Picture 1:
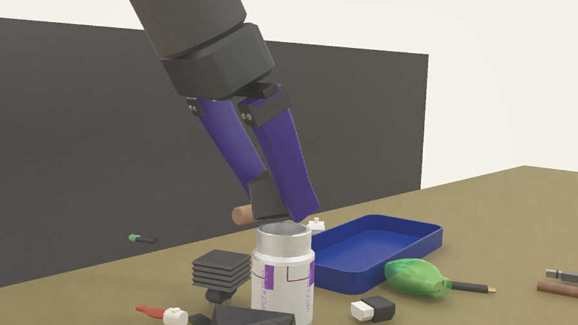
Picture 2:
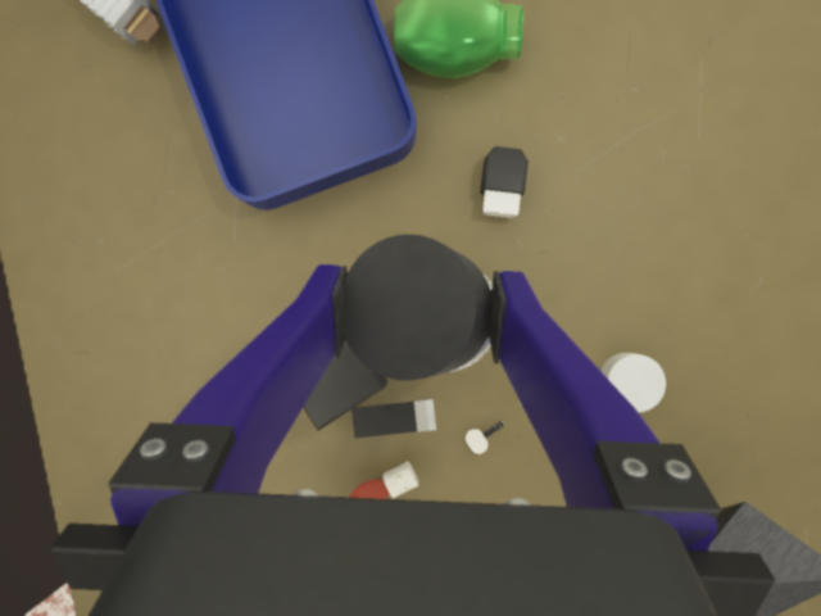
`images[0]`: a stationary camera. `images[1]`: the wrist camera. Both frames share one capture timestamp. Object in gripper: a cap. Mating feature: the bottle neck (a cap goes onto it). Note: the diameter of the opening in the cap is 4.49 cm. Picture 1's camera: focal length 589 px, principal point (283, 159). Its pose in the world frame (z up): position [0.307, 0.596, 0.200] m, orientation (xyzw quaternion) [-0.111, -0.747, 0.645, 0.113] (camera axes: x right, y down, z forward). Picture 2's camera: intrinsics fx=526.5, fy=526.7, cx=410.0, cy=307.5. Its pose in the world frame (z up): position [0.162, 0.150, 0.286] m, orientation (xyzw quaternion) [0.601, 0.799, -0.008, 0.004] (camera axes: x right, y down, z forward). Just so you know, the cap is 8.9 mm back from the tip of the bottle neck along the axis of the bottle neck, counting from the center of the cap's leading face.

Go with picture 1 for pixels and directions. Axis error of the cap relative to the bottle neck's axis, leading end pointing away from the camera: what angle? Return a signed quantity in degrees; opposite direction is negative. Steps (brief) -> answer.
If it were straight, the cap would be seen about 76° from end-on
It's seen about 94° from end-on
Its tail end leans 94 - 76 = 18° farther from the camera, so its leading end points closer to the camera
So: -18

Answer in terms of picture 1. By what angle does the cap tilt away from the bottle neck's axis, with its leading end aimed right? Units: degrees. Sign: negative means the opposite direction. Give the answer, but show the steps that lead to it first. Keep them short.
Leading end at (282, 215)
10 mm back along its center line: (280, 203)
If it were straight, that would be at (282, 203)
The difference has a component of 1.9 px left
At about 1.23 px/mm, that's 1.9 / 1.23 = 1.5 mm
Its tail end leans asin(1.5 / 10) = 9° that way, so its leading end points right
So: 9

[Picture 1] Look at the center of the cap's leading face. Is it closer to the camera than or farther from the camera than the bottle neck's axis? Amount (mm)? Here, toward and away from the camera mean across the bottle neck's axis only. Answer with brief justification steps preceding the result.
Leading end at (282, 215), bottle neck at (284, 228)
Gap along the axis ≈ 8.9 mm
Pushed straight on, it lands at (282, 226)
Its miss has a component of 1.8 px farther from the camera
Scale that way ≈ 0.32 px/mm
Offset = 1.8 / 0.32 = 5.6 mm
So: 5.6 mm farther

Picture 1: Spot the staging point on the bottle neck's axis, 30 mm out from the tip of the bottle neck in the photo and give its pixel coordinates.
(285, 191)

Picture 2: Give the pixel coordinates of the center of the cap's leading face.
(431, 310)

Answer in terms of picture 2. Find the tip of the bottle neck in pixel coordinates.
(444, 314)

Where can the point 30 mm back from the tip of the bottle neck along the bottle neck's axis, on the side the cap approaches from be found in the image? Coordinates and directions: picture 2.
(449, 315)

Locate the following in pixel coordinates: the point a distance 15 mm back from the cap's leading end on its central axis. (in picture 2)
(417, 308)

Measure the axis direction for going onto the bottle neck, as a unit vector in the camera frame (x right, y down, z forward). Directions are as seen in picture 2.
[0.02, 0.01, 1.00]

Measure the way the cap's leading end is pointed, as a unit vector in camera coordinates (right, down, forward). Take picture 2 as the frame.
[0.35, 0.05, 0.94]

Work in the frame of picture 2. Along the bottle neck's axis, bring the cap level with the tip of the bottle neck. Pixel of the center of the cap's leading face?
(430, 310)
